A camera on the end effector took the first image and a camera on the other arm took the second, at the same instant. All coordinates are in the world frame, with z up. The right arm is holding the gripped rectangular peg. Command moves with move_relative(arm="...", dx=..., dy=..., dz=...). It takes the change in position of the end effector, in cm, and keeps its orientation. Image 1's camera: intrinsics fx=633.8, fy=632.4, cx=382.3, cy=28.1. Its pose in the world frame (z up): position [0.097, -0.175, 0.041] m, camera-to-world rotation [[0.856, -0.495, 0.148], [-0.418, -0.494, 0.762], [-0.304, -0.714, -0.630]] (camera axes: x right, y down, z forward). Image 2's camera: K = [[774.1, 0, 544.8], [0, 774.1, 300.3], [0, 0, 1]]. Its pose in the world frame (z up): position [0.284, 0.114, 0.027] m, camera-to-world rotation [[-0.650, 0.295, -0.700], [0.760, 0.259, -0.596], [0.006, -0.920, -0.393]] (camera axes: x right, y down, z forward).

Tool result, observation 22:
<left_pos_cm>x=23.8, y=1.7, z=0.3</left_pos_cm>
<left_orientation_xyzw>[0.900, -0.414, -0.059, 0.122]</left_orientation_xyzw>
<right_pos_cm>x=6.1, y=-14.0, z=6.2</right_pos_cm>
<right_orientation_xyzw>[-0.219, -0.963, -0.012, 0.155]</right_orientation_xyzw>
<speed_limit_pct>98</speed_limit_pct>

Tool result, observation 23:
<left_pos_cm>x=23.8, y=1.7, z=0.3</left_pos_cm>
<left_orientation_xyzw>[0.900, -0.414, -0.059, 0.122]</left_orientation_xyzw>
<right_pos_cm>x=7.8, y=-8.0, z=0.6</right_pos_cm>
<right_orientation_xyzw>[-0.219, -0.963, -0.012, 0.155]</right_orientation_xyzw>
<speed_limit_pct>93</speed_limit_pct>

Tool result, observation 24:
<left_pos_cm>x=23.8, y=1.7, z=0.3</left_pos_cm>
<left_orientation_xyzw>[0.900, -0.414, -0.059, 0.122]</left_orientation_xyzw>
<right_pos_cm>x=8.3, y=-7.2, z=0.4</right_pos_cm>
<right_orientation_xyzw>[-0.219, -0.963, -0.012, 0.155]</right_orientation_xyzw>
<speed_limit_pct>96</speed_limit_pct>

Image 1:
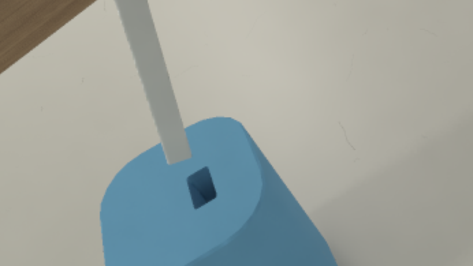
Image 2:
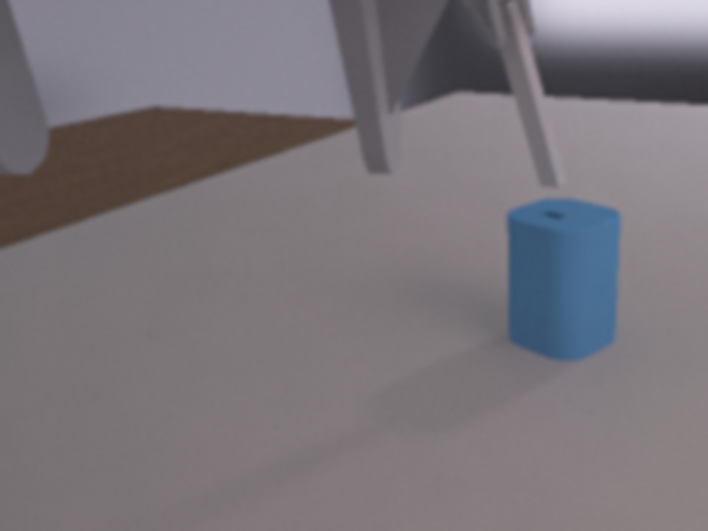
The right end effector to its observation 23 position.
move_relative(arm="right", dx=-0.5, dy=-0.8, dz=0.2)

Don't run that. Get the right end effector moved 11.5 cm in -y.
move_relative(arm="right", dx=0.0, dy=-11.5, dz=0.0)
